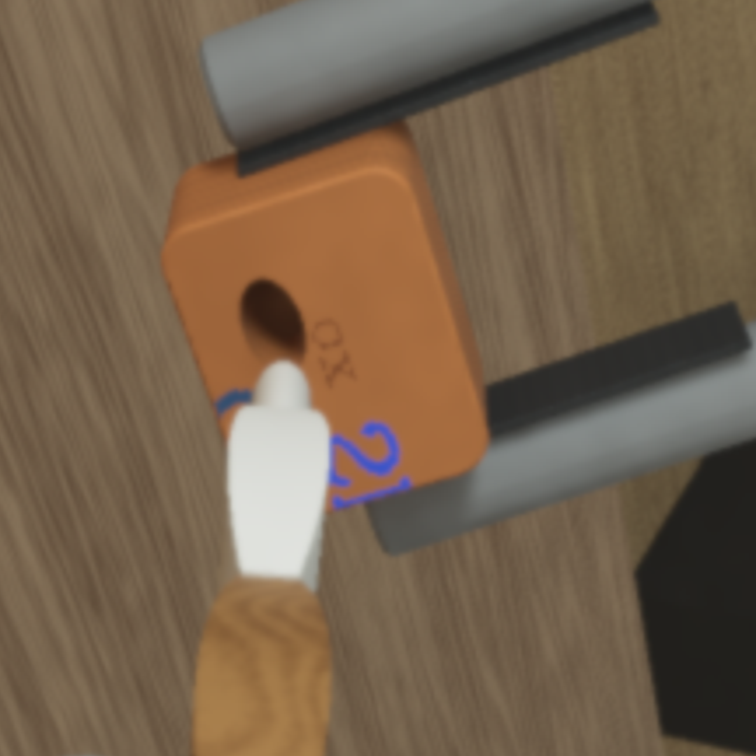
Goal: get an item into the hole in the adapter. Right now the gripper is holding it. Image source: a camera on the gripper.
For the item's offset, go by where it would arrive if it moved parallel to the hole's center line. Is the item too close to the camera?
No.
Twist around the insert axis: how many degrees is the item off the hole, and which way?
23°, clockwise
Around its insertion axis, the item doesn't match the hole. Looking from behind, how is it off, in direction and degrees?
Clockwise by 23°
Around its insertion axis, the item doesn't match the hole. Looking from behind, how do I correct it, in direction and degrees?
Counter-clockwise by 23°
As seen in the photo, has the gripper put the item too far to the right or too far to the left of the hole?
It has put it too far to the right.
